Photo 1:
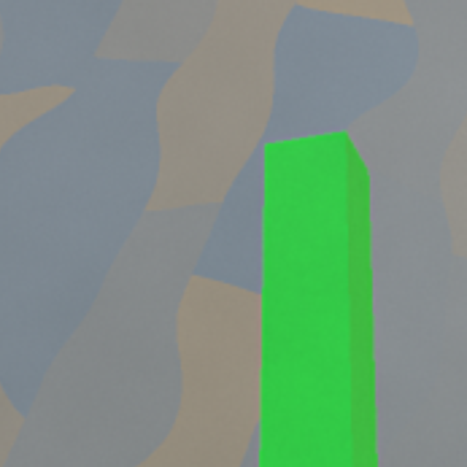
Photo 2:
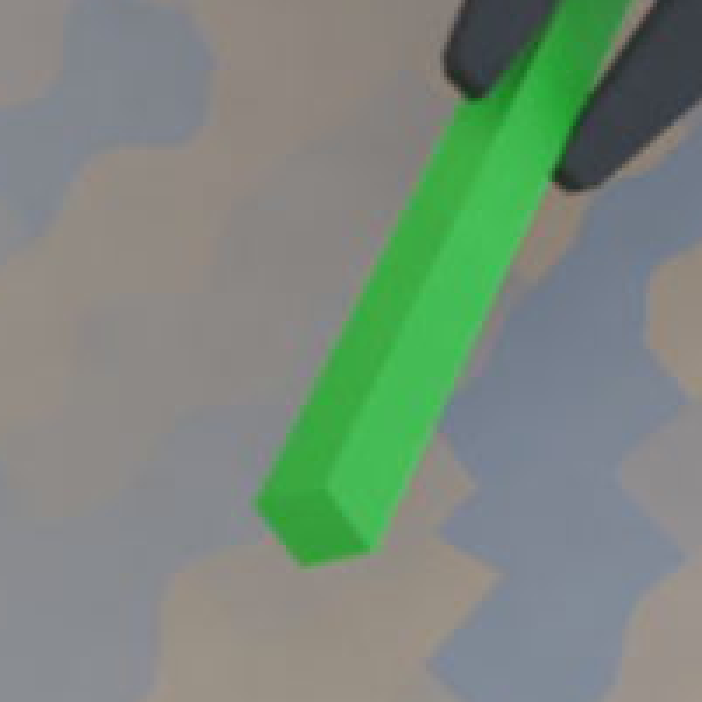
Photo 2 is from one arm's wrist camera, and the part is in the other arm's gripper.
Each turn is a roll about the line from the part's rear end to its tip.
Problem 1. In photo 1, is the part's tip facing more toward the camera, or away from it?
Away
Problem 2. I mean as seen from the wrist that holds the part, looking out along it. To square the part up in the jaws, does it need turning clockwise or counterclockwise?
Clockwise
